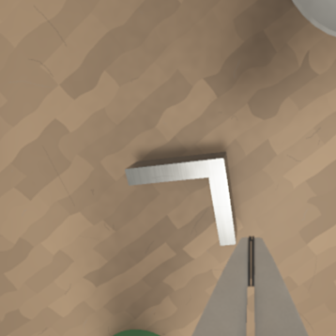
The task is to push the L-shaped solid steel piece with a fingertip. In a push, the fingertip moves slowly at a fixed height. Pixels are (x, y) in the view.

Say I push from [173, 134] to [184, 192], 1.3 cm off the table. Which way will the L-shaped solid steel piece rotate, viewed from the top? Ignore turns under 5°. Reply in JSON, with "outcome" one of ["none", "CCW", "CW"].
{"outcome": "CCW"}
